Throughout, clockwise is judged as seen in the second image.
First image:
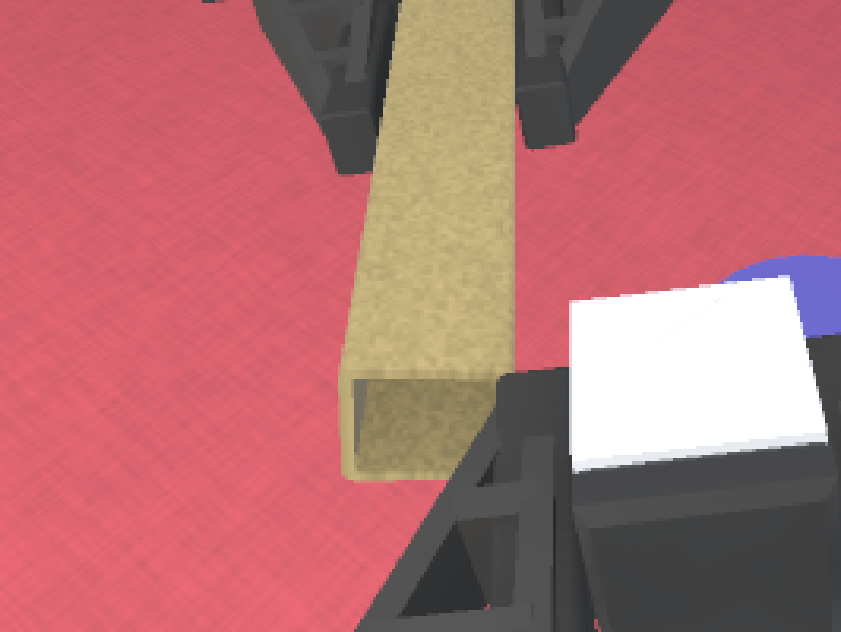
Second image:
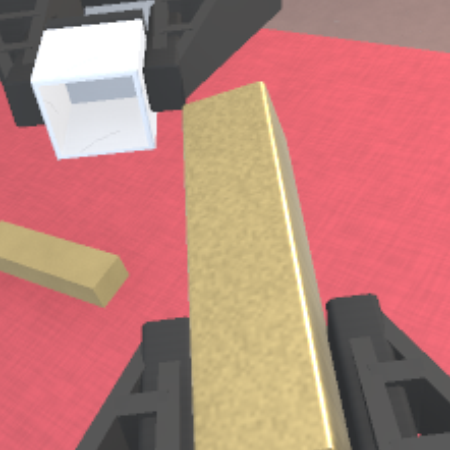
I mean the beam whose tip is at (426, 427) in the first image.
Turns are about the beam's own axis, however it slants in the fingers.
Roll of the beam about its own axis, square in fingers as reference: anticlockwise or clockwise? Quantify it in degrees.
anticlockwise, 13°
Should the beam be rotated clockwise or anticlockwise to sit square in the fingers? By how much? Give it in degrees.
clockwise, 13°
